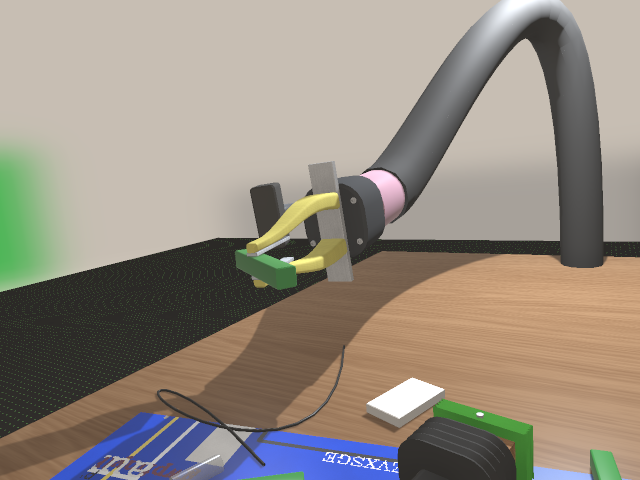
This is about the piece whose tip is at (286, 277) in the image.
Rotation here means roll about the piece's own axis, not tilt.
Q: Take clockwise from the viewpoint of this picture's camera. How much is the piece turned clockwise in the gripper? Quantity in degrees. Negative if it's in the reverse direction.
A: 7.3
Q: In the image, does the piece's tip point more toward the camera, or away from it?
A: toward
